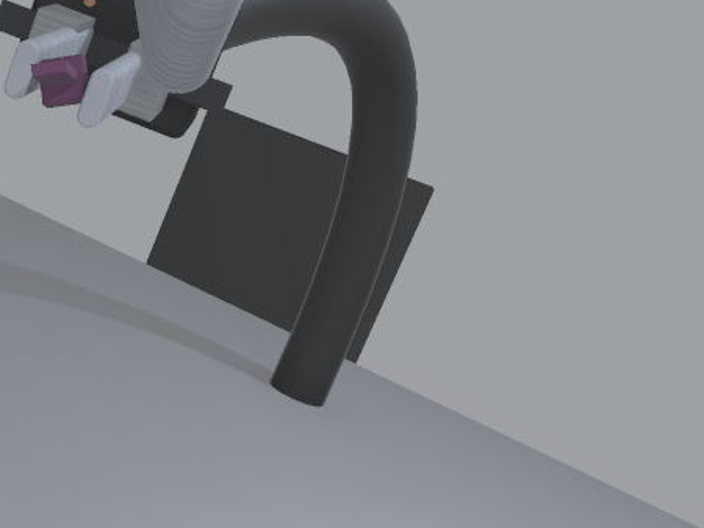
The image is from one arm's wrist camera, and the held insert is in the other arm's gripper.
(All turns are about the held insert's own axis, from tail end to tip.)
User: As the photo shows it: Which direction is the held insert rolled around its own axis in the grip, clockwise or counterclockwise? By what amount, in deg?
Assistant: counterclockwise, 29°
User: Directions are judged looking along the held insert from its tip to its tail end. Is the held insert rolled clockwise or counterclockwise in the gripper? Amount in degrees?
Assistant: counterclockwise, 29°
